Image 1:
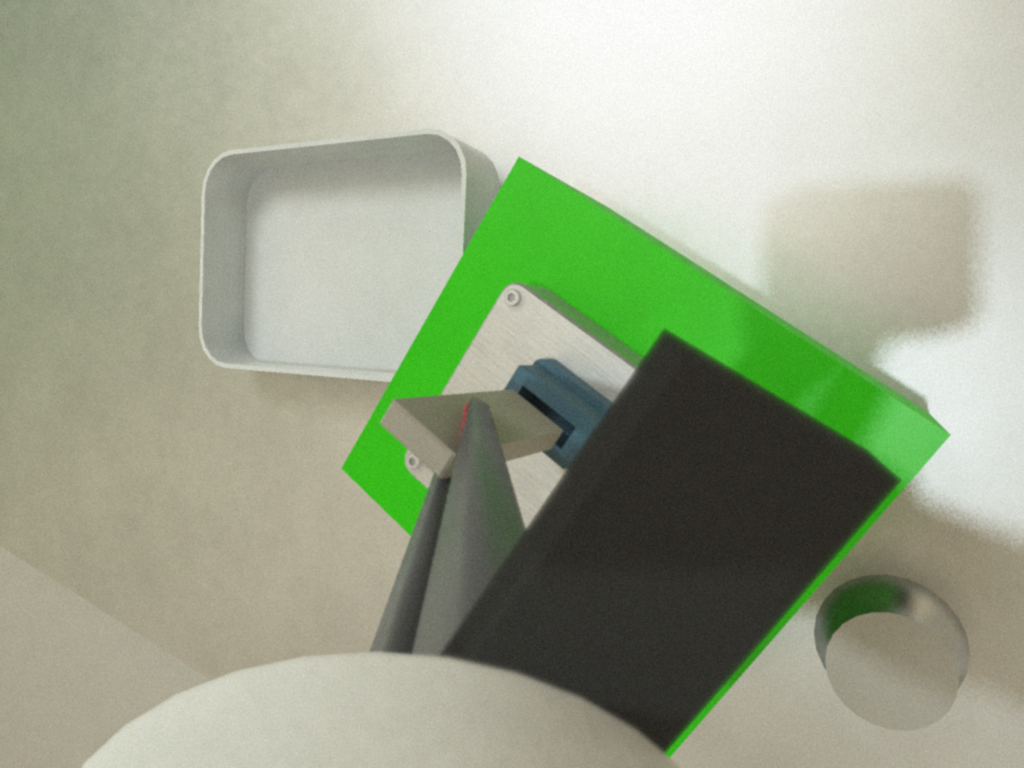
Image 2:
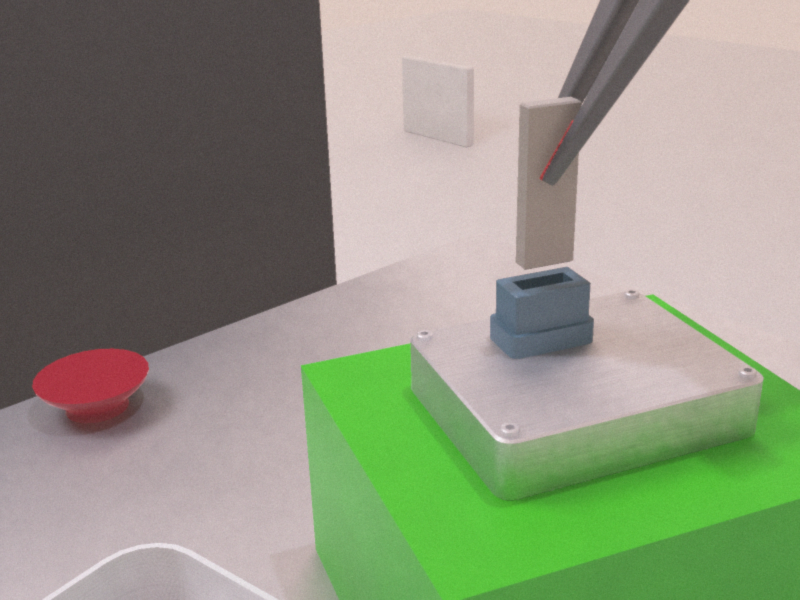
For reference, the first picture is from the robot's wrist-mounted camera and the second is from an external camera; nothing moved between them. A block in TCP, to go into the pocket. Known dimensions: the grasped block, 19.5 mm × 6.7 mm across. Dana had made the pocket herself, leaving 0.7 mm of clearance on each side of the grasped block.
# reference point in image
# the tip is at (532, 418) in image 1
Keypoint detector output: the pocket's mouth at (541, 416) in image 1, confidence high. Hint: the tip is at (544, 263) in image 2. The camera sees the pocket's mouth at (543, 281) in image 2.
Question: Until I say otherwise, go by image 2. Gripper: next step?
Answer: It's lined up and straight, so push it straight in.
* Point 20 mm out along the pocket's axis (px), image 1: (510, 421)
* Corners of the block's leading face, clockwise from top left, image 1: (513, 392), (561, 430), (551, 445), (504, 407)
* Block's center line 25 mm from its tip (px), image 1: (490, 426)
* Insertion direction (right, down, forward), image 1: [0.46, -0.03, 0.89]
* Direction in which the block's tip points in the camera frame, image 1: [0.46, -0.03, 0.89]
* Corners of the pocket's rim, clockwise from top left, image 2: (512, 281), (563, 272), (574, 280), (522, 290)
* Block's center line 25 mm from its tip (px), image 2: (546, 196)
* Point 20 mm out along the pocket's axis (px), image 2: (545, 228)
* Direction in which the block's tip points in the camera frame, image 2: [0.03, 0.91, 0.42]
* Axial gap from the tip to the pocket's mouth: 6.9 mm
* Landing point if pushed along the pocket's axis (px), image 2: (543, 280)
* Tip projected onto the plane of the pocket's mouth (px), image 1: (542, 417)
